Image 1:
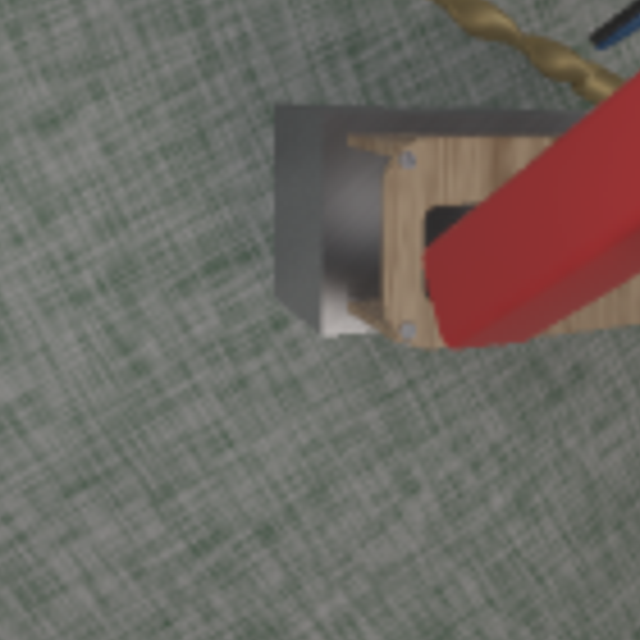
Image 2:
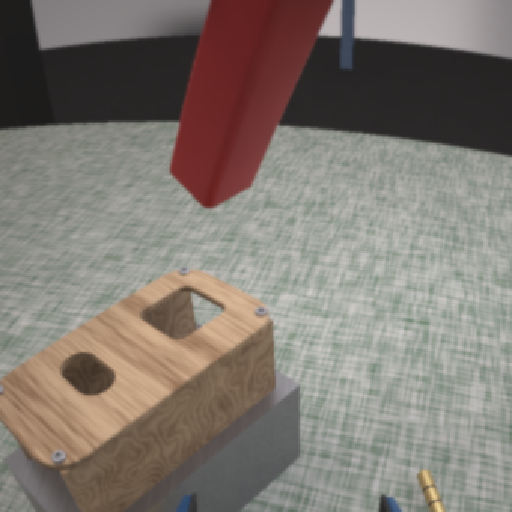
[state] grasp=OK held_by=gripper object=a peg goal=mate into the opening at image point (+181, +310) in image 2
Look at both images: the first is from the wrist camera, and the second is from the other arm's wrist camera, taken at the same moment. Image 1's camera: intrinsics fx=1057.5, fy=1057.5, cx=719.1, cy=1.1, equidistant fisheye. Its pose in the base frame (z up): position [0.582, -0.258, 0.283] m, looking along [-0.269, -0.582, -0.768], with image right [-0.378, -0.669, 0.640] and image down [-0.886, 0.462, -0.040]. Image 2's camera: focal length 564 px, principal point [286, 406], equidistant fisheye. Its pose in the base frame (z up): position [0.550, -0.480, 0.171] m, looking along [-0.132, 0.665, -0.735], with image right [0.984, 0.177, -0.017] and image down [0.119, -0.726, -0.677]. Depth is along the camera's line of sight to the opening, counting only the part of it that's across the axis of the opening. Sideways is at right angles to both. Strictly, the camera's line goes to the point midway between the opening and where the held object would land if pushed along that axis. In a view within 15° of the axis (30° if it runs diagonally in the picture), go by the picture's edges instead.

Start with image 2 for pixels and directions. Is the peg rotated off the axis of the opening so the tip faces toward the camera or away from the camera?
Away
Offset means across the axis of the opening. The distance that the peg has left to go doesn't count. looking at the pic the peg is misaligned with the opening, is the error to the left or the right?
to the right
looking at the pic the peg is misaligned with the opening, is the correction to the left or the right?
to the left
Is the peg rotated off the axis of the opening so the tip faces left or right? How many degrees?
Left, 14 degrees
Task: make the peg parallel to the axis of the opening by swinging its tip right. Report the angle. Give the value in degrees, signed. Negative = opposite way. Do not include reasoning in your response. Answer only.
+14
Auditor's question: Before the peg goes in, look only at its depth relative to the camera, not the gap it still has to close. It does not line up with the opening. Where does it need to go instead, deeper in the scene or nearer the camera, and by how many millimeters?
Nearer the camera, 13 mm
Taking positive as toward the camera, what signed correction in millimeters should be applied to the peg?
+13 mm
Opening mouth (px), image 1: [469, 253]
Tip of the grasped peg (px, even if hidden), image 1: [474, 296]
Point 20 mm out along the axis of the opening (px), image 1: [507, 267]
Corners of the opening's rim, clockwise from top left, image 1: [424, 206], [512, 202], [511, 297], [424, 304]
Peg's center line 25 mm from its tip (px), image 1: [538, 252]
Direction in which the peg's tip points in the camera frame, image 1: [-0.63, 0.52, 0.57]
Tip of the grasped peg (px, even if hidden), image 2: [210, 178]
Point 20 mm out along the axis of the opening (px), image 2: [173, 263]
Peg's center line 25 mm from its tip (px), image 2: [227, 125]
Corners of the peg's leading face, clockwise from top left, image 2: [170, 171], [213, 149], [250, 185], [207, 209]
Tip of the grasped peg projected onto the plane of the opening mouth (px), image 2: [221, 284]
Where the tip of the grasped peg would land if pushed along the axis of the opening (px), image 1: [393, 260]
